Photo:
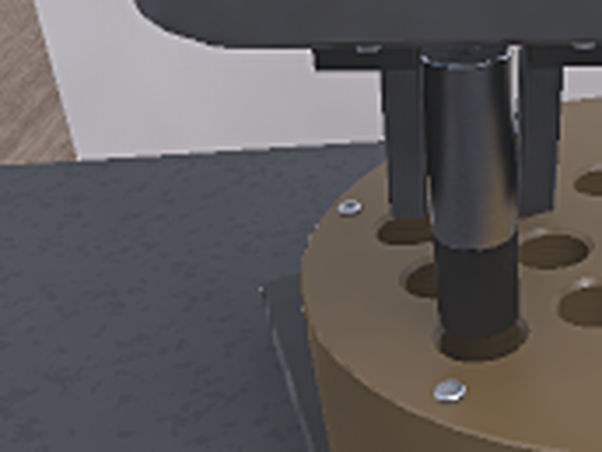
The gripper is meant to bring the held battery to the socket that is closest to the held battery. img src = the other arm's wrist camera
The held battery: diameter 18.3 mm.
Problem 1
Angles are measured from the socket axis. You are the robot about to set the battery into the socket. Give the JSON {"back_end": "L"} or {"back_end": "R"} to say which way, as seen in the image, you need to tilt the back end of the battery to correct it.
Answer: {"back_end": "L"}

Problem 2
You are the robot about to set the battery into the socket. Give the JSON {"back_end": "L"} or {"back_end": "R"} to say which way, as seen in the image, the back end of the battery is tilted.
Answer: {"back_end": "R"}

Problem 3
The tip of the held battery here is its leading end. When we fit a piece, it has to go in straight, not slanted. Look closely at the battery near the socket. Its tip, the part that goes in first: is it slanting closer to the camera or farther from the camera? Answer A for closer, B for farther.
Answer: B
